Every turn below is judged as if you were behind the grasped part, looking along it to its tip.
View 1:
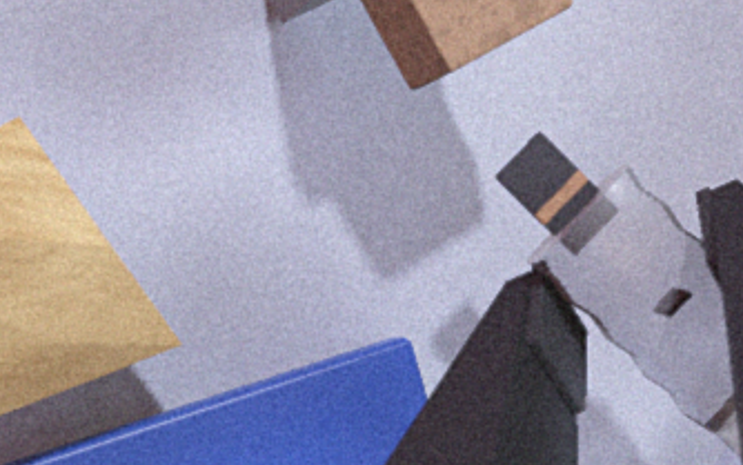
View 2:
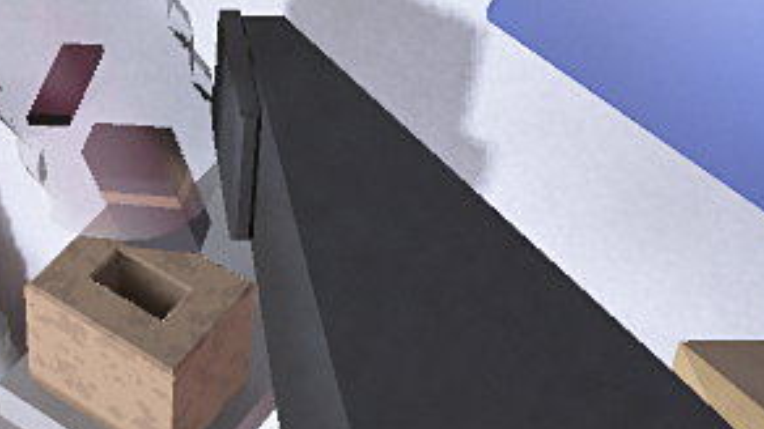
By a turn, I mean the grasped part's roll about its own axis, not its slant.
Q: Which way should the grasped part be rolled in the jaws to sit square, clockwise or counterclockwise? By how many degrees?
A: 22.2° counterclockwise
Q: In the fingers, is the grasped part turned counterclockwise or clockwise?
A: clockwise
